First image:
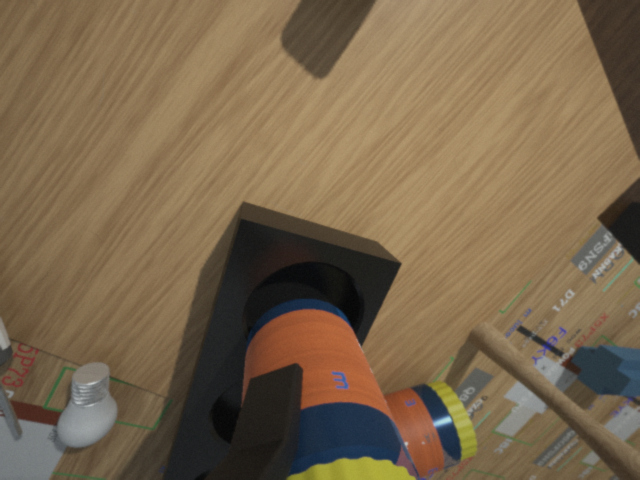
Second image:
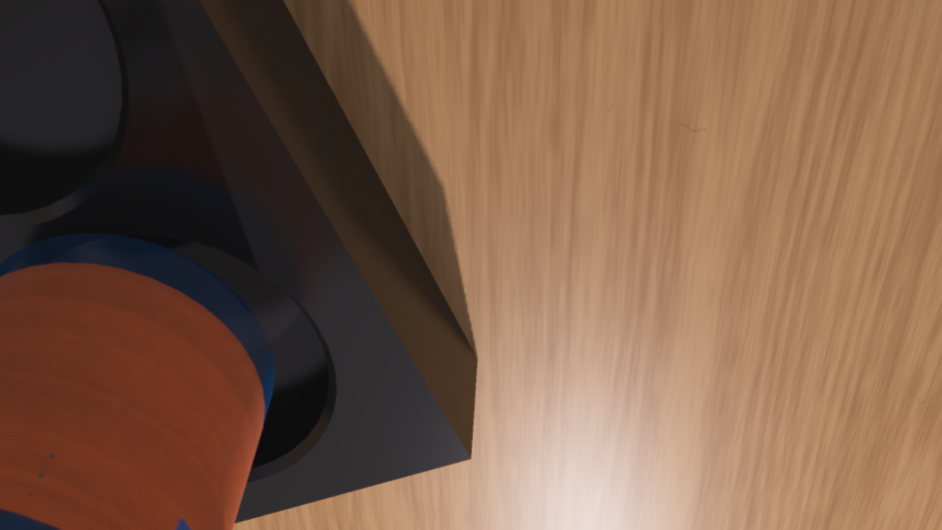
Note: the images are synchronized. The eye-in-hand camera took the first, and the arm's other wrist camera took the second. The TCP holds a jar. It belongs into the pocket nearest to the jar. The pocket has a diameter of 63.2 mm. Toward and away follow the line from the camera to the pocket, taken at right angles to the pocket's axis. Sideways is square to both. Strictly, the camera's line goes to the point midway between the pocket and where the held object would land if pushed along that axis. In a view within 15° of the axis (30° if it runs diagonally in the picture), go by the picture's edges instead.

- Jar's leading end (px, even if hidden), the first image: [300, 342]
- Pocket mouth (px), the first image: [306, 317]
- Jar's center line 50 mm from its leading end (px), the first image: [317, 433]
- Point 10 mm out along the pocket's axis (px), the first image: [309, 329]
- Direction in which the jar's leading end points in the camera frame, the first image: [-0.18, -0.34, 0.92]
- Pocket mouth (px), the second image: [172, 372]
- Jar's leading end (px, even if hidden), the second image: [129, 353]
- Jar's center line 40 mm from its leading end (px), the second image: [42, 518]
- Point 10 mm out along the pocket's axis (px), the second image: [155, 405]
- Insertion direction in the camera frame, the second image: [0.05, -0.55, 0.83]
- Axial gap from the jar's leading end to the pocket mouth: 6.7 mm
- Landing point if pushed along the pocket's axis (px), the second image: [142, 331]
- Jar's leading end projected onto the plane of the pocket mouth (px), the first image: [298, 334]
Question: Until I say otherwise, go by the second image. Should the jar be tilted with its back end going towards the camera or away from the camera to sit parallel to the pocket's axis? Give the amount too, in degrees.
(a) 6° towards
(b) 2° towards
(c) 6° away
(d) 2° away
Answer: d
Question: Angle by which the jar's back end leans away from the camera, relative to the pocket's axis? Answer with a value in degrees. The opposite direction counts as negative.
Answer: -2
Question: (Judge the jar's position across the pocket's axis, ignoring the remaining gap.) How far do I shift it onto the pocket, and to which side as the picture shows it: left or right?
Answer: 8.8 mm to the right
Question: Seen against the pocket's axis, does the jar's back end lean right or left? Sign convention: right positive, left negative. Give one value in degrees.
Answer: 2
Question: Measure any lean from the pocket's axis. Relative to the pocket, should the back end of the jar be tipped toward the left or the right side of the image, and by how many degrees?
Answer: Toward the left side, 2 degrees
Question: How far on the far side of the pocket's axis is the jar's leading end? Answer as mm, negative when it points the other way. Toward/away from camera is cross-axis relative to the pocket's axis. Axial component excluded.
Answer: -6.6
